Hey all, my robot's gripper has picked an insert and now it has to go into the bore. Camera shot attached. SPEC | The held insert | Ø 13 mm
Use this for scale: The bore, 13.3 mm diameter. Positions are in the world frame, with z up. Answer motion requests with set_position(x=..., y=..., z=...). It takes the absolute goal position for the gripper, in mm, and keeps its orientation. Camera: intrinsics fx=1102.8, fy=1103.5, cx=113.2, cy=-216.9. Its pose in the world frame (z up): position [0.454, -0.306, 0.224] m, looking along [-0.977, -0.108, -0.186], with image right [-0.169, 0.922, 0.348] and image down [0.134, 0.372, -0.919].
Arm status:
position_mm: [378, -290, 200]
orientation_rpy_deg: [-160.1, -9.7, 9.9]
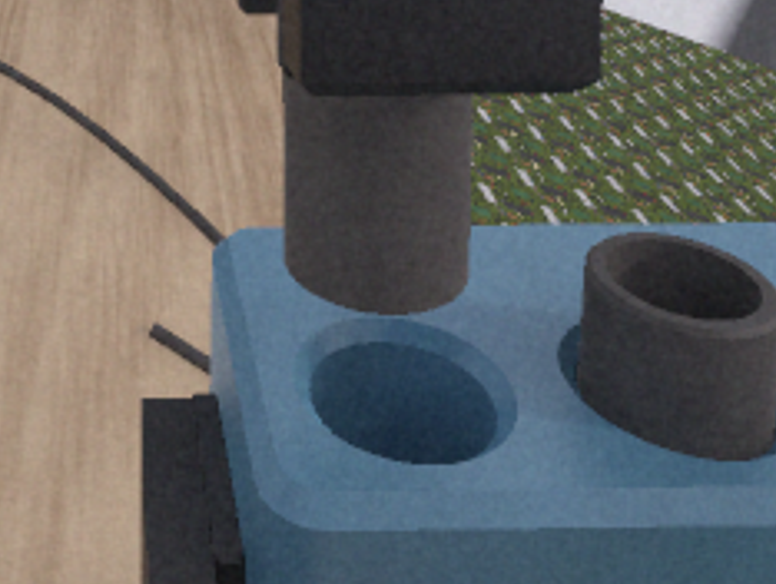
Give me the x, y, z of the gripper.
[378, -290, 200]
